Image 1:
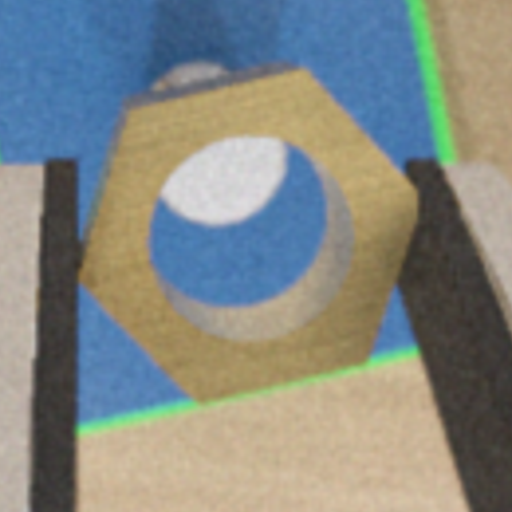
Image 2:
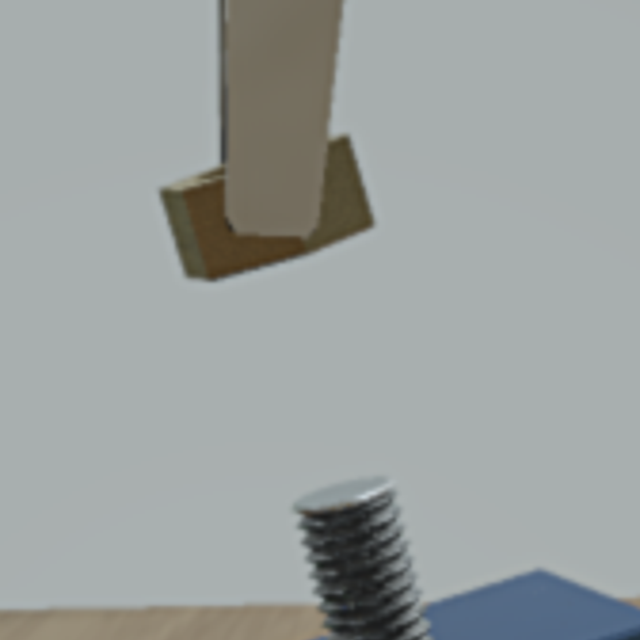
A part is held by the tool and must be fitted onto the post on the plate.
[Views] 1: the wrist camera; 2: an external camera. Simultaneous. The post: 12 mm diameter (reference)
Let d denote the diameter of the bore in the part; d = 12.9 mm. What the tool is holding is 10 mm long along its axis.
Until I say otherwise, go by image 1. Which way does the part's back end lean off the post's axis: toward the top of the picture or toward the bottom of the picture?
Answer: up

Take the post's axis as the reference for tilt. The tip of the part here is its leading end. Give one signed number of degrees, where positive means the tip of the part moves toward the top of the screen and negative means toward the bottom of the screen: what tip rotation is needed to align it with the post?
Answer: 3

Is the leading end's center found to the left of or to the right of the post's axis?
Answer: left
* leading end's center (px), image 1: (234, 215)
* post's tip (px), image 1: (216, 156)
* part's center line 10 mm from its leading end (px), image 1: (251, 239)
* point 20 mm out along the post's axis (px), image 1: (238, 199)
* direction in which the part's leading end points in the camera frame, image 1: [-0.02, -0.09, 1.00]
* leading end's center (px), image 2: (280, 253)
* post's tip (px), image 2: (342, 491)
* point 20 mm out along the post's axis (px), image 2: (297, 315)
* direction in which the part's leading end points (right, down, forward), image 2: [0.29, 0.92, 0.25]
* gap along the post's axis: 27.1 mm
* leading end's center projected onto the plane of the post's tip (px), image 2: (341, 493)
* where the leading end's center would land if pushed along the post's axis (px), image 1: (205, 154)

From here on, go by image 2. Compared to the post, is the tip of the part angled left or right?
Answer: Right.

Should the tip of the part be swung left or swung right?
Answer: It should be swung left.

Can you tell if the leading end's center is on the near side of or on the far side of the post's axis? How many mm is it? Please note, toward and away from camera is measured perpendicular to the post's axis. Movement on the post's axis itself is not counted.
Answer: near side, 1.0 mm
